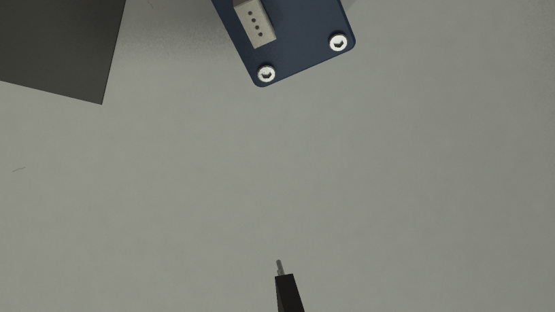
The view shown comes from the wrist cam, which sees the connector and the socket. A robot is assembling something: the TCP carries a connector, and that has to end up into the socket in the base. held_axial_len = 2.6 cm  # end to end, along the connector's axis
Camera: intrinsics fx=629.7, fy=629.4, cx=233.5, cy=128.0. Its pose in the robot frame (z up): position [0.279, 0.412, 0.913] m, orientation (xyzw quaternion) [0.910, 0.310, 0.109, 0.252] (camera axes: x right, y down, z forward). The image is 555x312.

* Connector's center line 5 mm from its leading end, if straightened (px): (282, 294)
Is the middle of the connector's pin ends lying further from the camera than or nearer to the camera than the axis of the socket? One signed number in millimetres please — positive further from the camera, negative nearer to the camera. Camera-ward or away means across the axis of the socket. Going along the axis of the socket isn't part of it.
19.9
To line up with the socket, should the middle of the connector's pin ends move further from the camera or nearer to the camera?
Nearer
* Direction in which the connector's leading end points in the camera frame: [-0.12, -0.46, 0.88]
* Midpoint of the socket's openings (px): (255, 23)
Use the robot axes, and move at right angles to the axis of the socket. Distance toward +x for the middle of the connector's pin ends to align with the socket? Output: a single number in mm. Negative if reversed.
-12.0
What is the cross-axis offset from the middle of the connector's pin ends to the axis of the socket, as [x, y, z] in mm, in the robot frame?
[-12.0, 16.3, 0.0]
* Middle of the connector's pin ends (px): (279, 276)
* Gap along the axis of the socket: 84.6 mm
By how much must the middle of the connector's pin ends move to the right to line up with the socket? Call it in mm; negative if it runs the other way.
3.9
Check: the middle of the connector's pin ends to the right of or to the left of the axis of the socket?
Left
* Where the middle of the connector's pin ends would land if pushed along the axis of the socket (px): (252, 83)
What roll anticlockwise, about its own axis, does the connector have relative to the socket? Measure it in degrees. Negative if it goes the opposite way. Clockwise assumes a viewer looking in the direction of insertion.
-19
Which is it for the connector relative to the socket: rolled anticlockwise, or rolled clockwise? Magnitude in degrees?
19° clockwise
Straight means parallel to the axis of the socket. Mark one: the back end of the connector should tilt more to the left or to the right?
left
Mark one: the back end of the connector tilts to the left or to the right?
right
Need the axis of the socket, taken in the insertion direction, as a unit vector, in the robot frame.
[0.00, 0.00, -1.00]
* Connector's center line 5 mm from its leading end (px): (284, 292)
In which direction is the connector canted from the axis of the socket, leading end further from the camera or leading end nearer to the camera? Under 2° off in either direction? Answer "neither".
Further
